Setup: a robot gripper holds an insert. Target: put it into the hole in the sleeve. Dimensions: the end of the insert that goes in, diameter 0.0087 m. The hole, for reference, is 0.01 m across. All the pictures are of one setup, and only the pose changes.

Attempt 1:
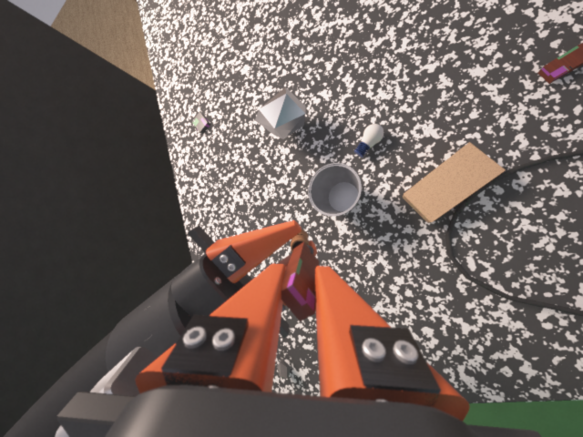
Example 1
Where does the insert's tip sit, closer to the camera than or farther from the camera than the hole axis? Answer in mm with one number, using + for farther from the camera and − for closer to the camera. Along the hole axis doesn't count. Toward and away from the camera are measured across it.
0.7
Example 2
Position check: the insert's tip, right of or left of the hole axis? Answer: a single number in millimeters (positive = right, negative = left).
5.5
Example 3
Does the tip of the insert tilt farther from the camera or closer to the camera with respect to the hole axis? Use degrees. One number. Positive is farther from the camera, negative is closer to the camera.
0
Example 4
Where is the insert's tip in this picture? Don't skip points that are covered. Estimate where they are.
(307, 249)

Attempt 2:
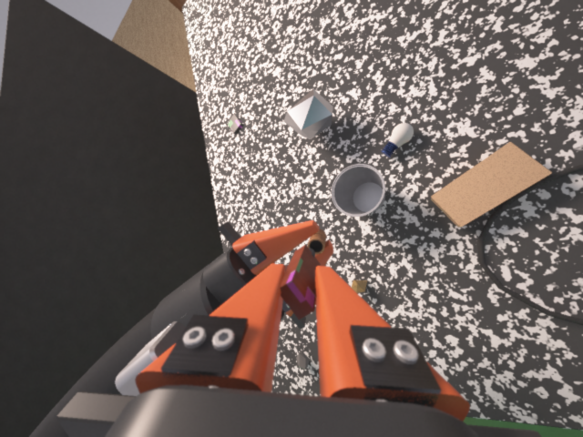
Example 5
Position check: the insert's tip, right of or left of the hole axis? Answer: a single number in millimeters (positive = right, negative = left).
-3.5
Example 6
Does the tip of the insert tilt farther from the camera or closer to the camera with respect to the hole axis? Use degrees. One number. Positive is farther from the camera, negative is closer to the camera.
5
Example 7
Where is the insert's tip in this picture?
(309, 252)

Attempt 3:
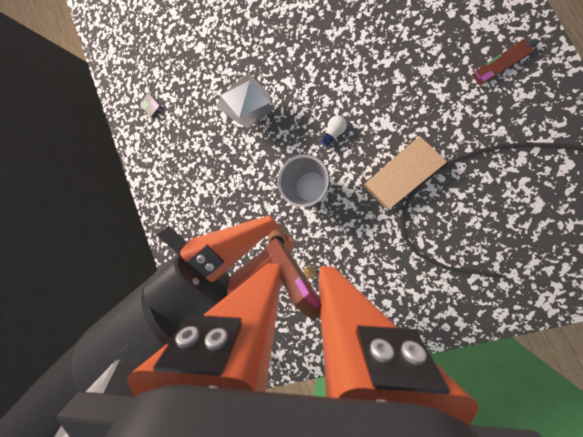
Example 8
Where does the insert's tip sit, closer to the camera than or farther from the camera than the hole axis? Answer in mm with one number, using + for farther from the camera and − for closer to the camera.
-3.9
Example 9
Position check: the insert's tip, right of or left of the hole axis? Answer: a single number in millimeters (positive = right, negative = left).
-1.8
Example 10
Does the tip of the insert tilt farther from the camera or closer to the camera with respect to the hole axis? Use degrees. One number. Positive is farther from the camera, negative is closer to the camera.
-6
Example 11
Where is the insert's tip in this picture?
(274, 243)

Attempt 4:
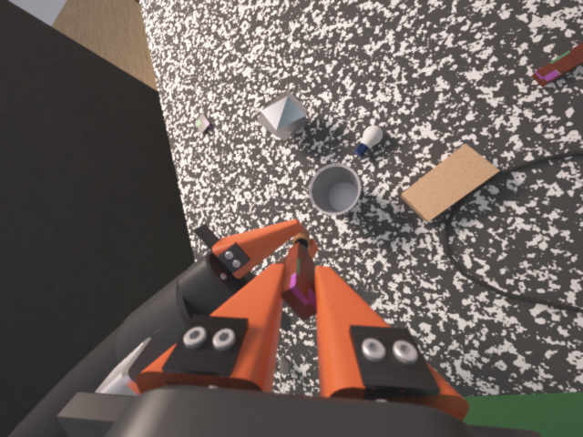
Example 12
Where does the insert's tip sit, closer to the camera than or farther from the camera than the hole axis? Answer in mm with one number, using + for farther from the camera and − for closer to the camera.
0.0
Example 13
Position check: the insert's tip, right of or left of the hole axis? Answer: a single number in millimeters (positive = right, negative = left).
0.0
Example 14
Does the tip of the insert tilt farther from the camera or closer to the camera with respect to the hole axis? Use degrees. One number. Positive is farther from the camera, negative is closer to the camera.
0
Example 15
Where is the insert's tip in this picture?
(301, 249)

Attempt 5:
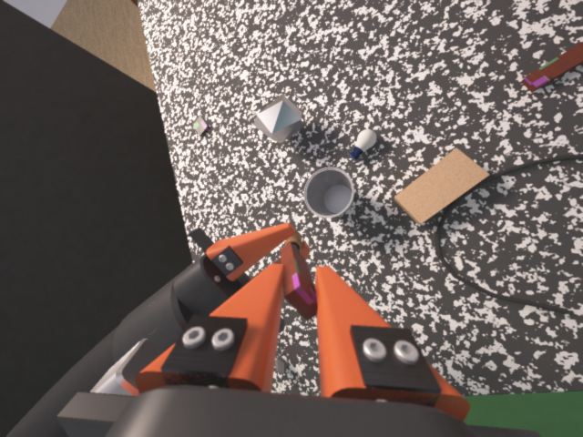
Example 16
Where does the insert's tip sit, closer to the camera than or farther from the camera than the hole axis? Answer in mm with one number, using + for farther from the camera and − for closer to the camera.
-4.1
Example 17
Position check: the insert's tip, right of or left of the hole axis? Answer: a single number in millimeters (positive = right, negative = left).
-0.8
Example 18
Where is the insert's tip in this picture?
(291, 249)
